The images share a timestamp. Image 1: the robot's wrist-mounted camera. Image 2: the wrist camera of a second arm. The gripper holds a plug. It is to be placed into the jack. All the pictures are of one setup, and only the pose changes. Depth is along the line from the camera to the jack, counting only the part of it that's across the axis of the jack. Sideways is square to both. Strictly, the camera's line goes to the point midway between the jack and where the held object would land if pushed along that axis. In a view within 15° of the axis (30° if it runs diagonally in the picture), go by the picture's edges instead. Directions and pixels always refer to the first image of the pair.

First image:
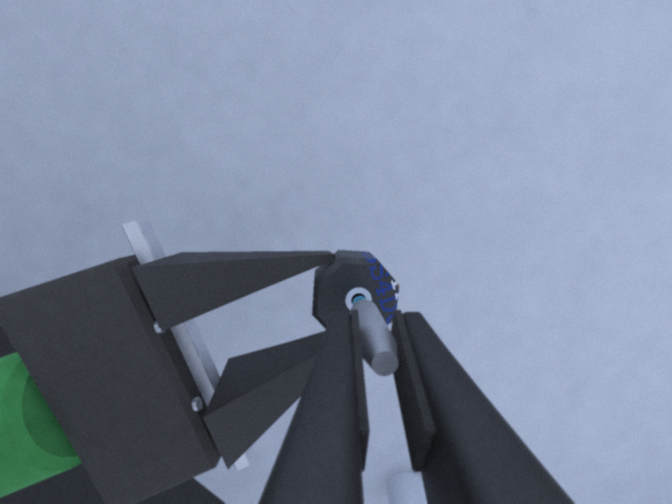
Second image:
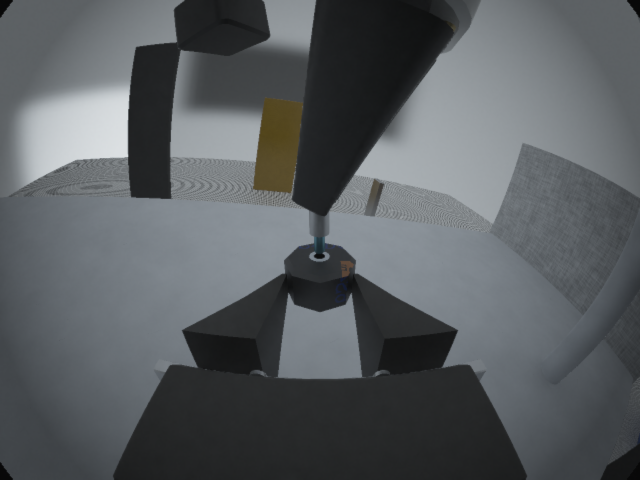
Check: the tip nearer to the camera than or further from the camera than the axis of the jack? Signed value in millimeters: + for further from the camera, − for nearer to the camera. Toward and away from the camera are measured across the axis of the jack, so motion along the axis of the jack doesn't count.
0
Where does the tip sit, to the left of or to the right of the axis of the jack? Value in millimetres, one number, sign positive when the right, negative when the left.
0
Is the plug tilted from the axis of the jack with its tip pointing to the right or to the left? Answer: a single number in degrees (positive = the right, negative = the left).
-0.1
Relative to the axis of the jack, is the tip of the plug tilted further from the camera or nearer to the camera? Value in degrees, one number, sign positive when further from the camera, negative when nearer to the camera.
0.0
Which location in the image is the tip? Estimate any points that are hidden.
(359, 302)
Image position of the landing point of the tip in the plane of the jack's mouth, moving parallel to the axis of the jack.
(358, 300)

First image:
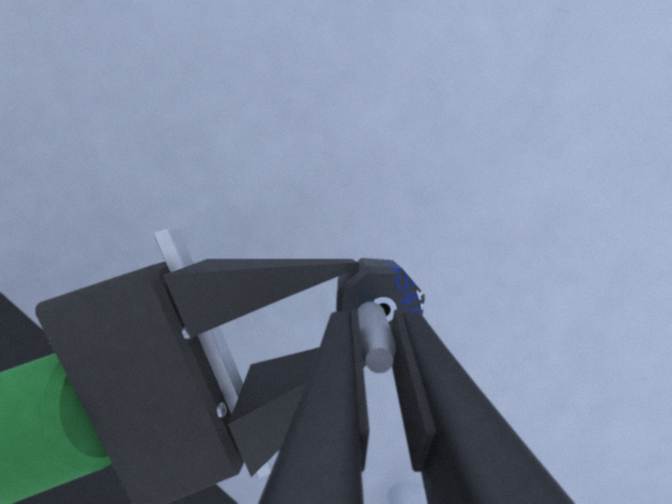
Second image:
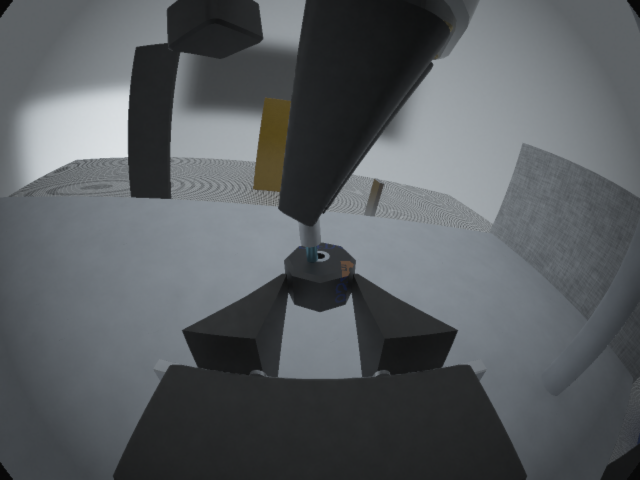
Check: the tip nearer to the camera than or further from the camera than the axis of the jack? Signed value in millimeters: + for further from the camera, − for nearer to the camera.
-4
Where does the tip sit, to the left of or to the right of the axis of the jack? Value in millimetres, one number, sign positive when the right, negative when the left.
-5
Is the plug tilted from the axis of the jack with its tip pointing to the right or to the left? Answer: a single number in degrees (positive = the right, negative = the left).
2.4
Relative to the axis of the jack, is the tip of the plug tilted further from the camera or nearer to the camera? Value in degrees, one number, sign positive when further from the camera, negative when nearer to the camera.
3.6
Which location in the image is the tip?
(368, 306)
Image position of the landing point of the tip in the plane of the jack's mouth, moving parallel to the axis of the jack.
(368, 305)

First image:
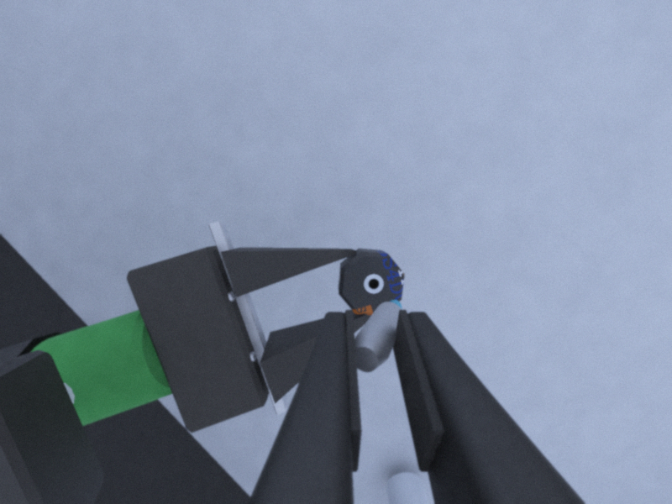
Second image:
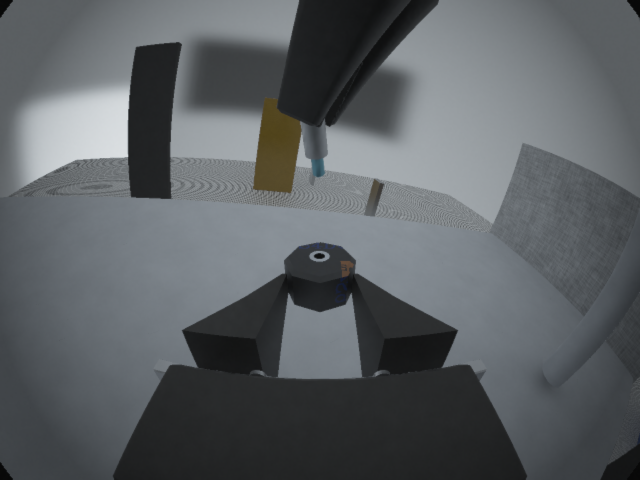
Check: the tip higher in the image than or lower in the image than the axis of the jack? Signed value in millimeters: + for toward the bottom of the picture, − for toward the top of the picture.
-1
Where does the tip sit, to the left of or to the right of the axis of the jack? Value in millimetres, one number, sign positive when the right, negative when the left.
2
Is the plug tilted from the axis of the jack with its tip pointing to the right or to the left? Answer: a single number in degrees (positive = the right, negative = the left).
21.7
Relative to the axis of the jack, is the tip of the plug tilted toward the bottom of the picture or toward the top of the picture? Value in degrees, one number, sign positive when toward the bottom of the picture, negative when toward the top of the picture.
-1.0
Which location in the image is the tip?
(394, 306)
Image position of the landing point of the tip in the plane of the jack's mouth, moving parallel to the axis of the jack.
(378, 282)

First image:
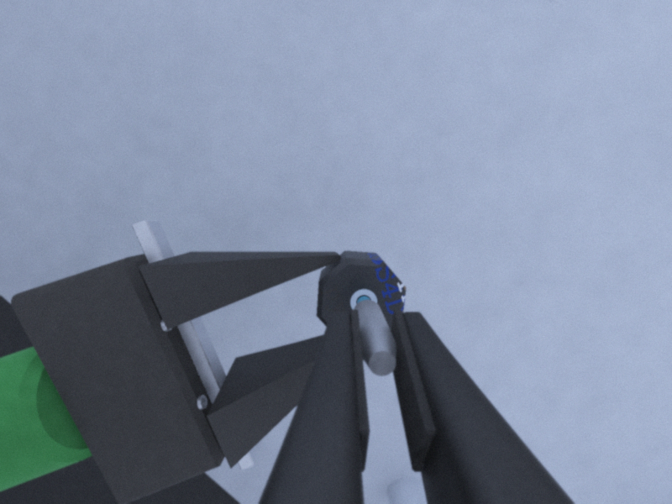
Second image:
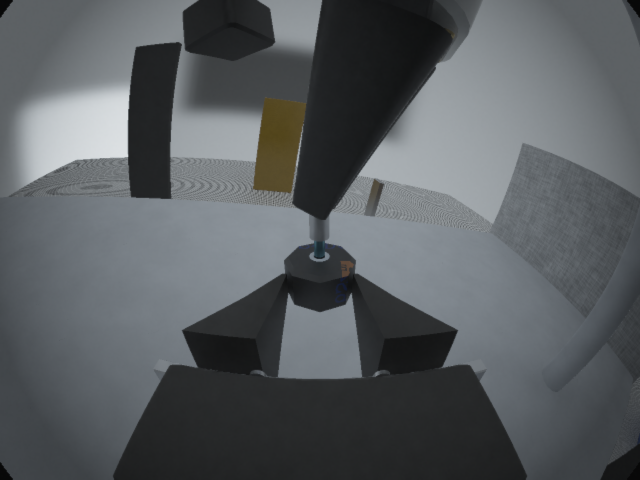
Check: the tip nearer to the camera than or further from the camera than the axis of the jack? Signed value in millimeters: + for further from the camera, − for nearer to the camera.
0
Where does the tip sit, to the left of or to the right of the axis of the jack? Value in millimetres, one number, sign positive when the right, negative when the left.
0
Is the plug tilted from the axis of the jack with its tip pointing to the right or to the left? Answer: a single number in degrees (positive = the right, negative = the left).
0.0
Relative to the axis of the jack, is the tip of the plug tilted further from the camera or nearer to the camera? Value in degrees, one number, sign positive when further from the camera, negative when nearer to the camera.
0.0
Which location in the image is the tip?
(363, 302)
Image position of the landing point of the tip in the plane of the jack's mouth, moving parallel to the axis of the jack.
(363, 302)

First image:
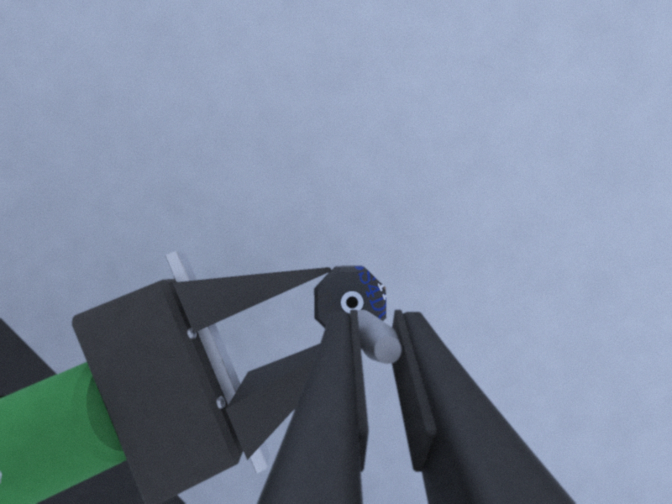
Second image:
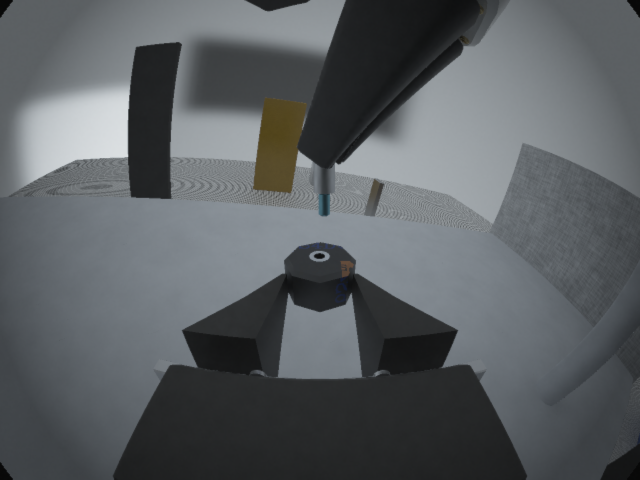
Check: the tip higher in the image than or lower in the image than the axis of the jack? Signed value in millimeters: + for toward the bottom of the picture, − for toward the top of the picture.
2
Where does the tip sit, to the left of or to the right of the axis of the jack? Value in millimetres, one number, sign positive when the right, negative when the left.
0
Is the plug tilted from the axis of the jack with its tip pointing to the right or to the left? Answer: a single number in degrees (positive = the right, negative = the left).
-6.9
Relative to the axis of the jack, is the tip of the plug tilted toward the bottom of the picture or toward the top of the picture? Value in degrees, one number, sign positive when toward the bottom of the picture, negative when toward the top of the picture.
3.3
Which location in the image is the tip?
(355, 318)
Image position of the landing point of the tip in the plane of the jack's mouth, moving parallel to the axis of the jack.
(352, 307)
